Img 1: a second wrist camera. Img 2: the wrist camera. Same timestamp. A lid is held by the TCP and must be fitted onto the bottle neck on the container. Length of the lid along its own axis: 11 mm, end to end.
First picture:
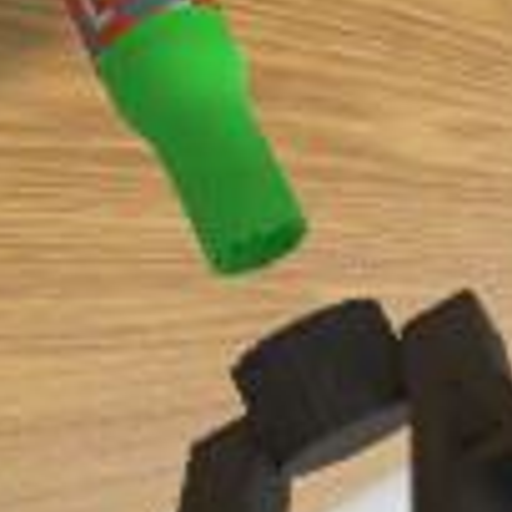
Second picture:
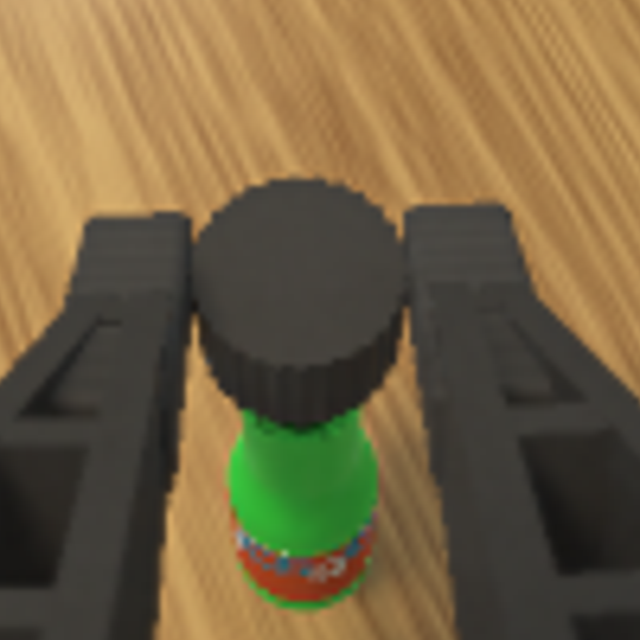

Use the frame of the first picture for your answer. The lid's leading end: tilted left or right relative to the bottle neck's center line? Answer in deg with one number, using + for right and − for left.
0
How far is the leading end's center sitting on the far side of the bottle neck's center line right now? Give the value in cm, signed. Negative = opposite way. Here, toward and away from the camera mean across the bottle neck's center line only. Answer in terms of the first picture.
-0.01
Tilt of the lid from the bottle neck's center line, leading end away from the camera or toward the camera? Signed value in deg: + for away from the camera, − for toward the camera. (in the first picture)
0
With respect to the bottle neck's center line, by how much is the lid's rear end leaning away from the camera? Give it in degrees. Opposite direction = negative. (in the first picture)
0
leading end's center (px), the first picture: x=305, y=340
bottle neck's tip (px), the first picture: x=262, y=250
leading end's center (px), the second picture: x=300, y=333
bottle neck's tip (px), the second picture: x=300, y=384
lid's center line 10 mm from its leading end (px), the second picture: x=298, y=275
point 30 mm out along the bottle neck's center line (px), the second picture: x=296, y=209
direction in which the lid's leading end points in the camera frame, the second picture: [0.07, 0.55, 0.83]
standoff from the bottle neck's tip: 1.04 cm
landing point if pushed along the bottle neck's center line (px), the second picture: x=301, y=385
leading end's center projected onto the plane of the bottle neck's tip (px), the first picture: x=261, y=250
